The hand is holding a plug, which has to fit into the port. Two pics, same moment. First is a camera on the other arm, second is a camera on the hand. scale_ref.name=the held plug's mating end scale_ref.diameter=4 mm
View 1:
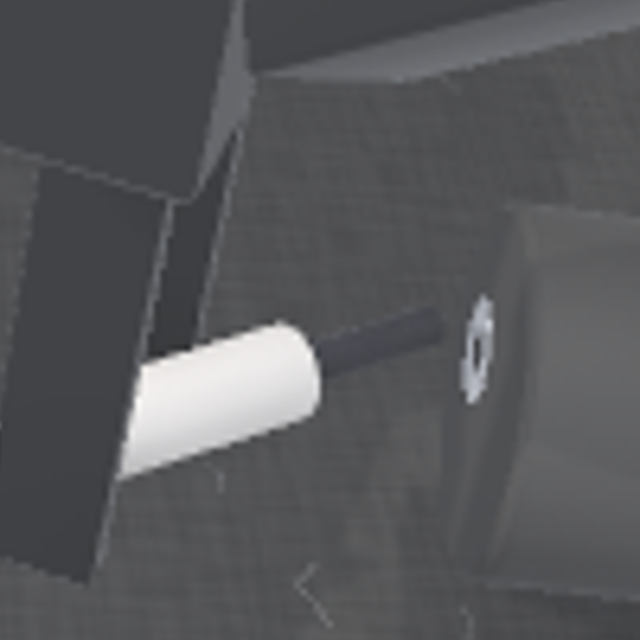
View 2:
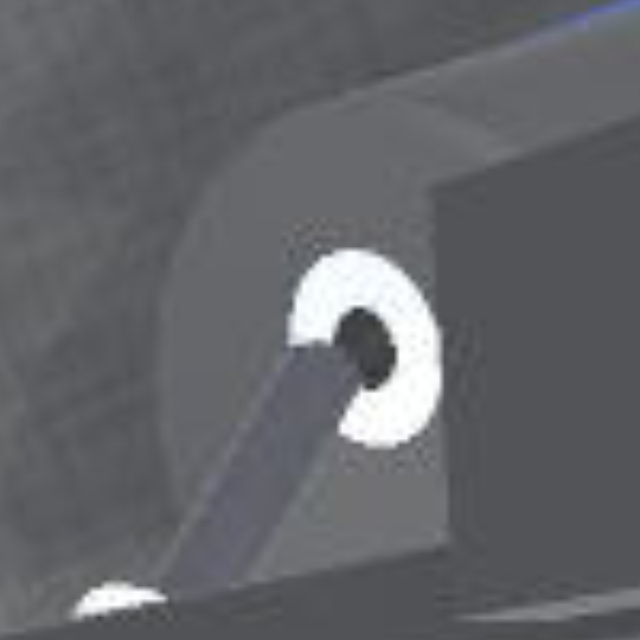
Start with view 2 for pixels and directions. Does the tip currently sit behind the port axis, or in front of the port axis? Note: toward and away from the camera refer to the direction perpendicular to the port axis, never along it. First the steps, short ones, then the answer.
View 2: tip at x=329, y=359, port at x=365, y=348
View 1: tip at x=436, y=323, port at x=478, y=350
Let g be the gap along the axis, d the offset away from view 2's camera, and s the offset downward in view 2
s ≈ -0.1 mm
In view 2 it looks 1.7 mm out along the axis: 0.73 g + 0.68 d = 1.7
In view 1 it looks -2.0 mm across the axis (down is positive): 0.83 d + 0.56 s = -2.0
Solving: g = 4.5 mm, d = -2.3 mm
Answer: in front

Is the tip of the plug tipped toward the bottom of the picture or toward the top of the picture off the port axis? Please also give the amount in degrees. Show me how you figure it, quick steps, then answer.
Tip at x=329, y=359
10 mm back along its center line: x=239, y=516
If it were straight, that would be at x=176, y=412
The difference has a component of 118.5 px toward the bottom of the picture
At about 20.79 px/mm, that's 118.5 / 20.79 = 5.7 mm
Its back end leans asin(5.7 / 10) = 35° that way, so its tip points toward the top of the picture
Answer: up, 35 degrees

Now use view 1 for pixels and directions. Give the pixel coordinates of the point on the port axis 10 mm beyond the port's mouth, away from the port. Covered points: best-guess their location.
x=375, y=338

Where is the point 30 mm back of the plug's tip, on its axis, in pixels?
x=183, y=405

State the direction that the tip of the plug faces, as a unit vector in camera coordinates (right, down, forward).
[0.85, -0.24, 0.47]

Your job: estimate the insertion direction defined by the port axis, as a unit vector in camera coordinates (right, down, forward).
[0.99, 0.12, 0.02]

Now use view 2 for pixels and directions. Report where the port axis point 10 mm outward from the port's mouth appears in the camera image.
x=217, y=400

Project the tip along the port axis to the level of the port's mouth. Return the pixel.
x=397, y=335

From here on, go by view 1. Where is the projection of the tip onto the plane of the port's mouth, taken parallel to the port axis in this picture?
x=483, y=329

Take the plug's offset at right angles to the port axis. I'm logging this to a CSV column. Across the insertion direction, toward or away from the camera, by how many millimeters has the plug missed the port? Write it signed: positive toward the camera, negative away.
1.3

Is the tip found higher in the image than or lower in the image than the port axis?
higher
